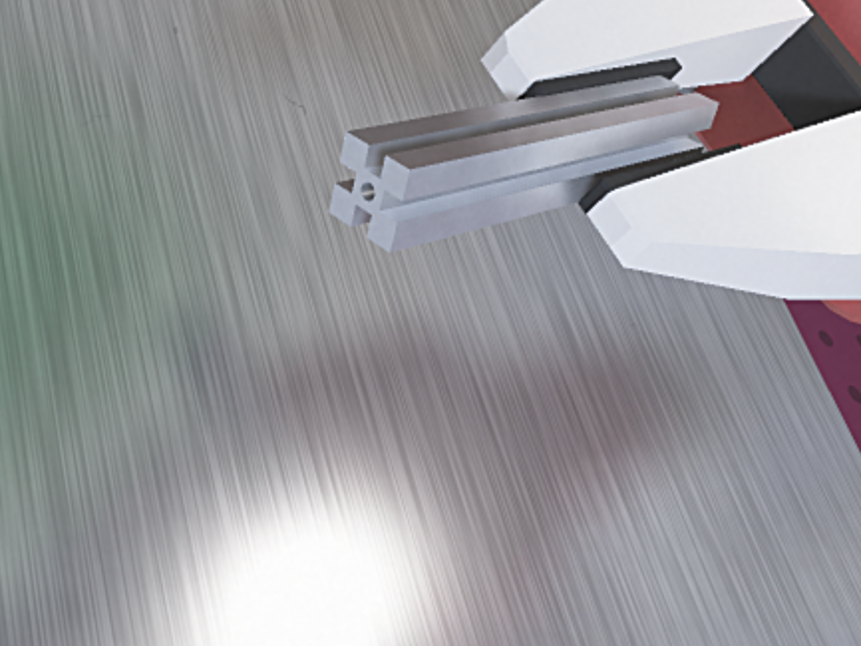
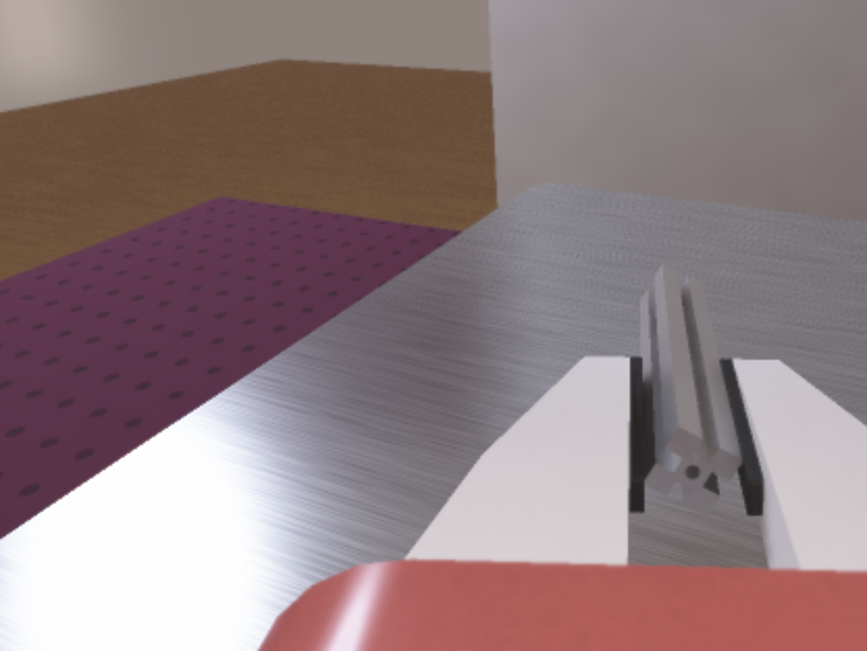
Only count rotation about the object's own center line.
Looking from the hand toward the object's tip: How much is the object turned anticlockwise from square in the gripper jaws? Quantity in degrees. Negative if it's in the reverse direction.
-28
